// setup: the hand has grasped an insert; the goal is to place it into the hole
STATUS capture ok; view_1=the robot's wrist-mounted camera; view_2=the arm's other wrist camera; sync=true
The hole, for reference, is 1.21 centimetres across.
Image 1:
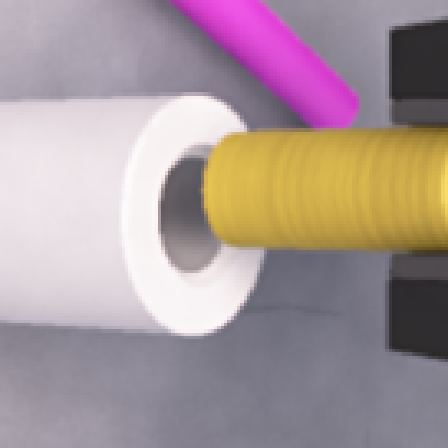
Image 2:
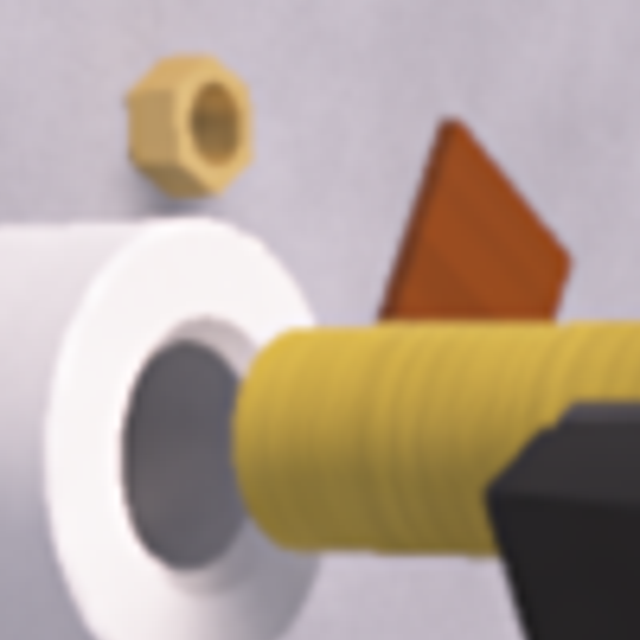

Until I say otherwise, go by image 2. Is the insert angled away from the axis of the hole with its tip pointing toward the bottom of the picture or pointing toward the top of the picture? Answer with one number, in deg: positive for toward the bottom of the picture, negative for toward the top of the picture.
0
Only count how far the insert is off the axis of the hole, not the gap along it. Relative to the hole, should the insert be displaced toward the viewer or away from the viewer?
Toward the viewer
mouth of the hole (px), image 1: (202, 214)
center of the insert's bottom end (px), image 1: (238, 189)
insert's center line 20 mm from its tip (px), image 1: (413, 189)
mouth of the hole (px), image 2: (208, 456)
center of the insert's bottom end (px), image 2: (300, 439)
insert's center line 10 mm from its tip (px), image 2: (465, 440)
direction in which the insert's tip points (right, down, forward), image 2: [-0.86, -0.01, 0.51]
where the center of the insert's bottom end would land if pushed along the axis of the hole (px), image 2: (237, 438)
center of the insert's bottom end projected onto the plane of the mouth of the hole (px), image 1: (205, 189)
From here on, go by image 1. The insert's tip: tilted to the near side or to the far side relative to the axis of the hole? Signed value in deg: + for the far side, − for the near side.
0
